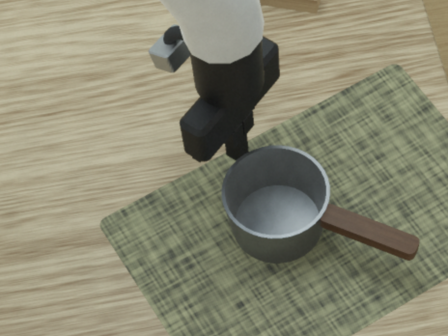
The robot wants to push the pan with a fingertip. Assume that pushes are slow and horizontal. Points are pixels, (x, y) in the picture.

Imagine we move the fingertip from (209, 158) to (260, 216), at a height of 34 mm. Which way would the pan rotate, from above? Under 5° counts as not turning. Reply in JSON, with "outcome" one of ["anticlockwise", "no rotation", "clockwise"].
{"outcome": "anticlockwise"}
